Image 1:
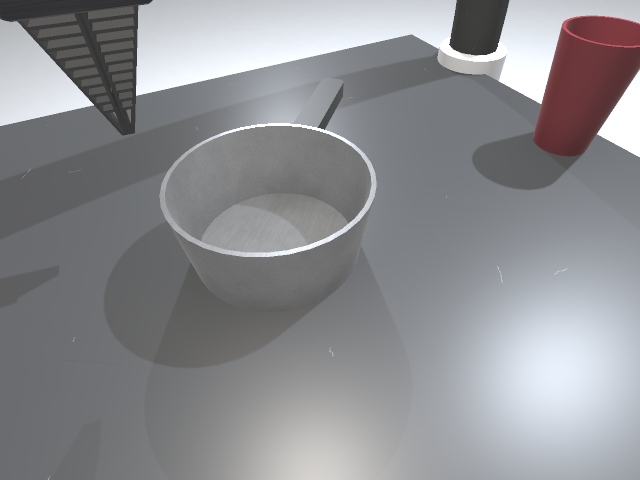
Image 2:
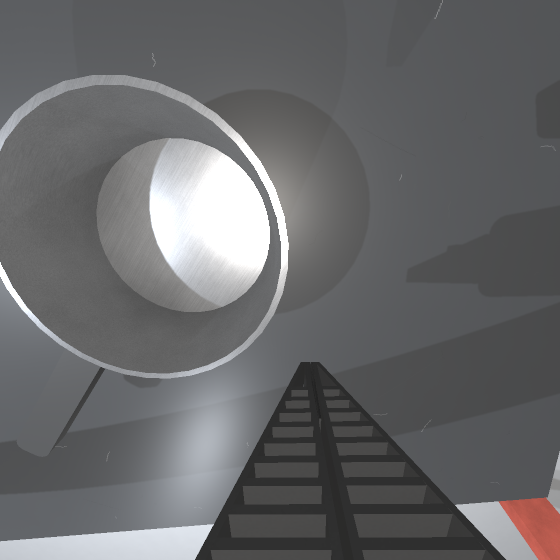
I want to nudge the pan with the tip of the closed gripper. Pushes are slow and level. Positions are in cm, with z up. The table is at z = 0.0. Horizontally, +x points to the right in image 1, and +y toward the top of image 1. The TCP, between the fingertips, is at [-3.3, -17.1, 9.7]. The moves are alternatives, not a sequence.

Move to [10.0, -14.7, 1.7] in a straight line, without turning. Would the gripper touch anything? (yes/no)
yes

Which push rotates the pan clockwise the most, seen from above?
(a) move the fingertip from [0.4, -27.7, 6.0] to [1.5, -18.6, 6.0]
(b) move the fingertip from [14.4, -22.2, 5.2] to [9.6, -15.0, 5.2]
(a)

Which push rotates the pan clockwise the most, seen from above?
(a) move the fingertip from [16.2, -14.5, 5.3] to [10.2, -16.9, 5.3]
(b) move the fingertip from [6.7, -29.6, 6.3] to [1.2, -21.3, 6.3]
(b)

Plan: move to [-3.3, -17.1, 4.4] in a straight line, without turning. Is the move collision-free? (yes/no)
yes

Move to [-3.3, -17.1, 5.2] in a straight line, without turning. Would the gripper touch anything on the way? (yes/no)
no

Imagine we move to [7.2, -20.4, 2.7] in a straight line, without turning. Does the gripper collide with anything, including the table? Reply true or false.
false
